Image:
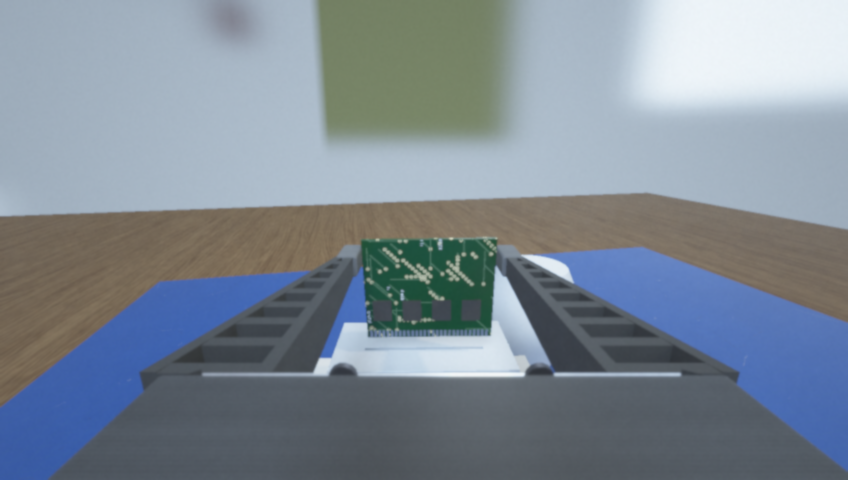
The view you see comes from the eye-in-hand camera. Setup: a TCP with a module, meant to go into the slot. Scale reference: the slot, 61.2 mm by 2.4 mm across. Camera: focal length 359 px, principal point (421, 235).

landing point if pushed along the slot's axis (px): (429, 355)
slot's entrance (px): (424, 348)
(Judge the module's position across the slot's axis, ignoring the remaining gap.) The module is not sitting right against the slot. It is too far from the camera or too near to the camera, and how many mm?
Too near to the camera, by 6.2 mm.
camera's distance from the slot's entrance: 19.4 cm
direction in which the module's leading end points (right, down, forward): [0.01, 0.94, 0.34]
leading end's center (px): (429, 336)
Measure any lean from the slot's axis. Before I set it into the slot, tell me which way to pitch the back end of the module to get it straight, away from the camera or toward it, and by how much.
Away from the camera by 5°
